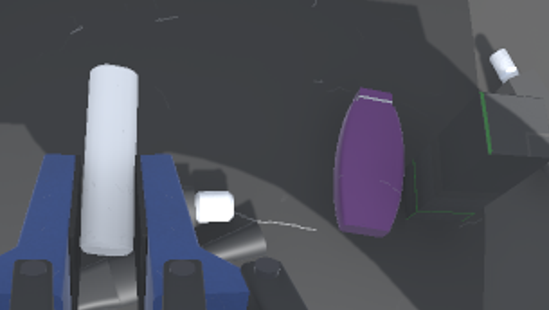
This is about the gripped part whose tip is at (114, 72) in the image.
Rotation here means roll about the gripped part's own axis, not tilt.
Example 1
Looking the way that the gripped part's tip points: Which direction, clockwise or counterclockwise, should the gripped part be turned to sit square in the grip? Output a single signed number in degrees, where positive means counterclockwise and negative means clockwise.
17
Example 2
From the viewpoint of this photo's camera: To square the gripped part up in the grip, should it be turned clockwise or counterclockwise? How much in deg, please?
17° counterclockwise
